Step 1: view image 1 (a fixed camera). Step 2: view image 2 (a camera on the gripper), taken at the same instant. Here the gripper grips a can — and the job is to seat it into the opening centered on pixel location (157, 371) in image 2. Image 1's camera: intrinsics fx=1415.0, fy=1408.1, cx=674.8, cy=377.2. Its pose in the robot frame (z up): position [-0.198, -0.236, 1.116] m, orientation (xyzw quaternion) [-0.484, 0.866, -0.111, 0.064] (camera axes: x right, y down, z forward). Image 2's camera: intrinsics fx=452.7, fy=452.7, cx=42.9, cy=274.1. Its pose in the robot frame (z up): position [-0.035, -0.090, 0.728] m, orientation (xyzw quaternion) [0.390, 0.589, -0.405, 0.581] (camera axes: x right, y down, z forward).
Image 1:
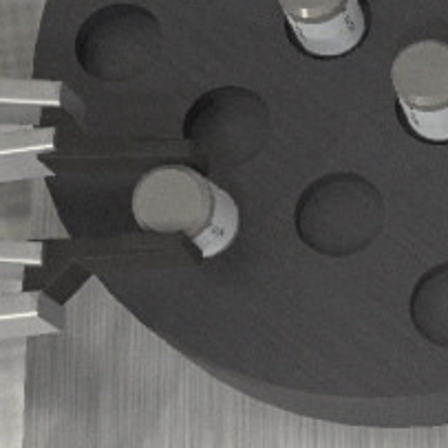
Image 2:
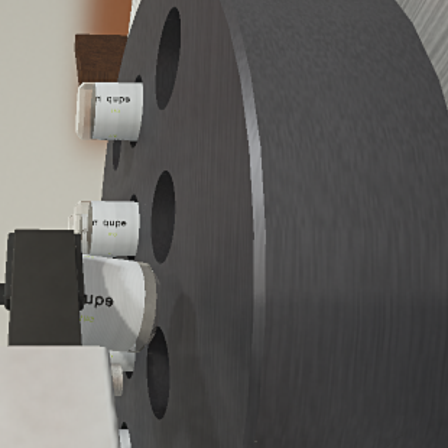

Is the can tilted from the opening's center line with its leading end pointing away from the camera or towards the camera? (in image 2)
away
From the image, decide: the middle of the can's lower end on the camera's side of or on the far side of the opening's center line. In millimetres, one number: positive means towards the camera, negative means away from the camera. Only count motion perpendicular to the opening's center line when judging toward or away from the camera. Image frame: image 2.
33
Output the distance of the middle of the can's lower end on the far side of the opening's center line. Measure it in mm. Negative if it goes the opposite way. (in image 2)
-33
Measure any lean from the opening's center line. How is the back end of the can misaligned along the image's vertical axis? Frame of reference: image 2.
Tilted up
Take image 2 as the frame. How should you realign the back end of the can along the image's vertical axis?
Tilt it down
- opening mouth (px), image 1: [227, 126]
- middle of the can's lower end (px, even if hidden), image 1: [205, 222]
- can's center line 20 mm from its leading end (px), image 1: [183, 209]
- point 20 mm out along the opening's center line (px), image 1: [207, 99]
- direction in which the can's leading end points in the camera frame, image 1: [0.00, 0.09, 1.00]
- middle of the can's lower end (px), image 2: [146, 308]
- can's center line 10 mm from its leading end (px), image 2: [107, 303]
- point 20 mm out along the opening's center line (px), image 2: [94, 370]
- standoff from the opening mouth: 11 mm
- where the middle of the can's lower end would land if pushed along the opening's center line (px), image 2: [189, 309]
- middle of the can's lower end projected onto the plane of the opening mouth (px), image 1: [216, 234]
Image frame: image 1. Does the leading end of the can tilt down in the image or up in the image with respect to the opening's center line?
up
